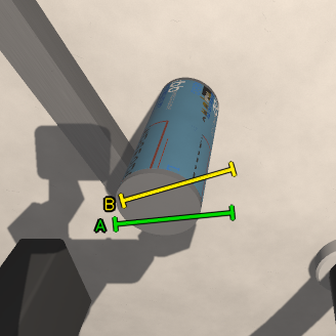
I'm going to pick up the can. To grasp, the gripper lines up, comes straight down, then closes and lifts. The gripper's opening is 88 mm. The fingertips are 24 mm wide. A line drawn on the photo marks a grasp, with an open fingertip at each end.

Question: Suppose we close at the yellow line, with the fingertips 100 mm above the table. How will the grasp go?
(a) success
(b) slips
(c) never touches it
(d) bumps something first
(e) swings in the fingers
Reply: a
